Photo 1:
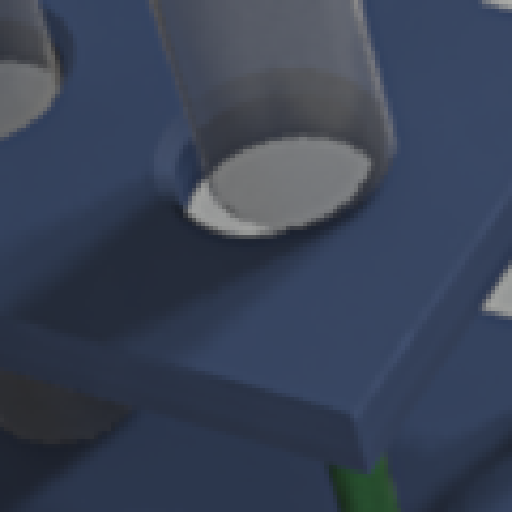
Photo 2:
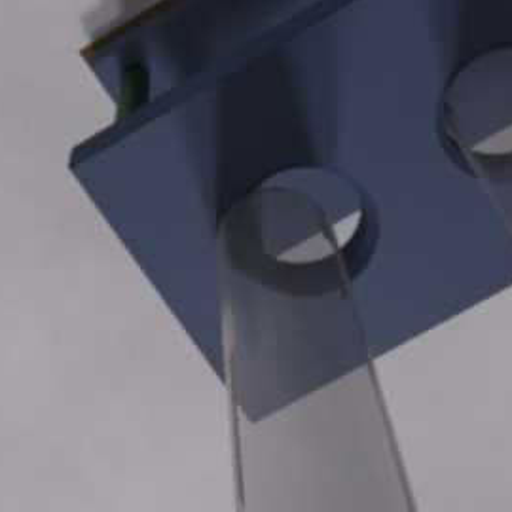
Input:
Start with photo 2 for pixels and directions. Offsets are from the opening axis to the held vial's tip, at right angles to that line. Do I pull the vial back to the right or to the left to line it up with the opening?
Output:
right
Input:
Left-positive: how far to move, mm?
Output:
-4 mm
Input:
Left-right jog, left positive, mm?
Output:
-4 mm
